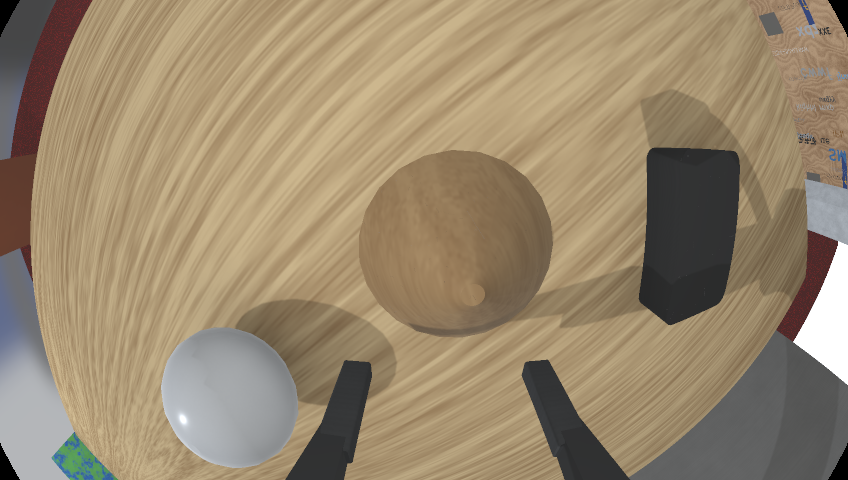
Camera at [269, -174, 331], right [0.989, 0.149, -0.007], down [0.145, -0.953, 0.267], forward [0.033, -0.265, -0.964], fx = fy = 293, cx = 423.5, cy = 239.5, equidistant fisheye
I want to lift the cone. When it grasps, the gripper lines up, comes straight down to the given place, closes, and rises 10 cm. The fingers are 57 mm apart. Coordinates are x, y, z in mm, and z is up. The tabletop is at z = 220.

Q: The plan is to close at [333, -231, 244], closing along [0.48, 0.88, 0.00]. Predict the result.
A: The fingers miss it, and close on air.
